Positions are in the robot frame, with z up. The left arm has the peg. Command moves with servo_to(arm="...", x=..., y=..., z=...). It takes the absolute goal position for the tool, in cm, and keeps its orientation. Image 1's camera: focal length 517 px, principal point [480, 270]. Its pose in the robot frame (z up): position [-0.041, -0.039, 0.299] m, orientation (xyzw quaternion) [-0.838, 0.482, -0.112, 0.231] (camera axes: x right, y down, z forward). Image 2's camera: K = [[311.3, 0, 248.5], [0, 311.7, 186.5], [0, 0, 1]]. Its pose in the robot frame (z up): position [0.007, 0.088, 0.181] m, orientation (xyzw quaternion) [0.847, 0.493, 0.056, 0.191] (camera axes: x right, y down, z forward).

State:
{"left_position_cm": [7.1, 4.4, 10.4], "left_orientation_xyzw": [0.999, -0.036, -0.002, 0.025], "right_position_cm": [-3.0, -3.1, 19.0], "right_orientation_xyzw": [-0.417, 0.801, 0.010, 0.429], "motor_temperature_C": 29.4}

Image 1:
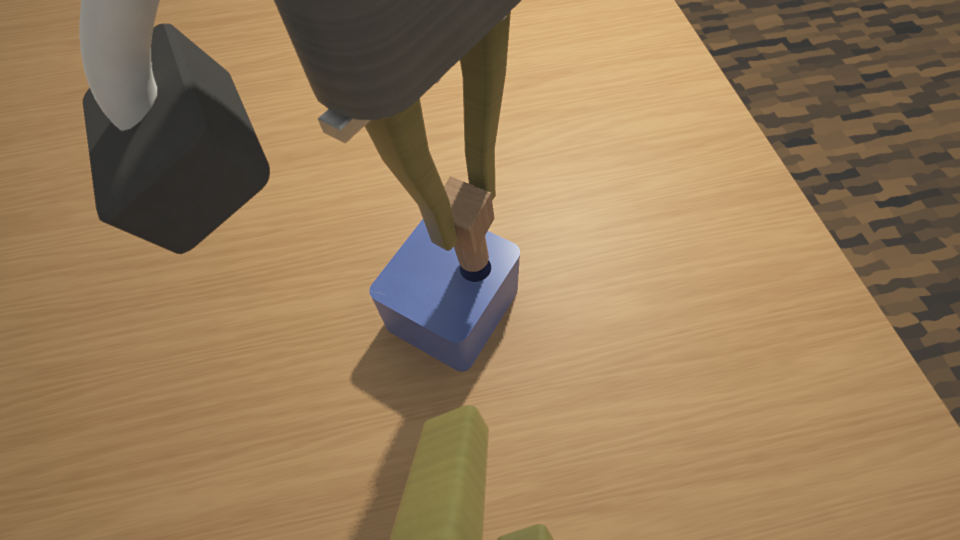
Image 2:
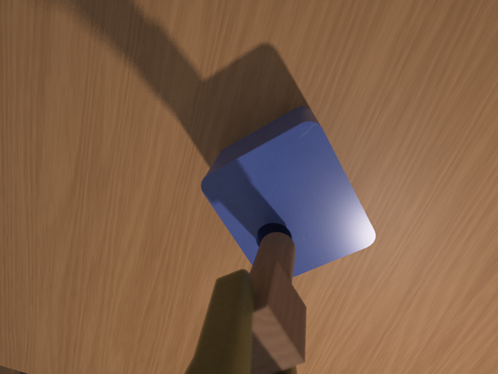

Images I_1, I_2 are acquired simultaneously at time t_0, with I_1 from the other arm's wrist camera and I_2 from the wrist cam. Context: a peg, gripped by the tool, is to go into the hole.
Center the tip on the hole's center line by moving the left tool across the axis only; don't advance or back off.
servo_to(arm="left", x=7.0, y=4.2, z=10.4)
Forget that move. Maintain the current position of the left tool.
servo_to(arm="left", x=7.1, y=4.4, z=10.4)
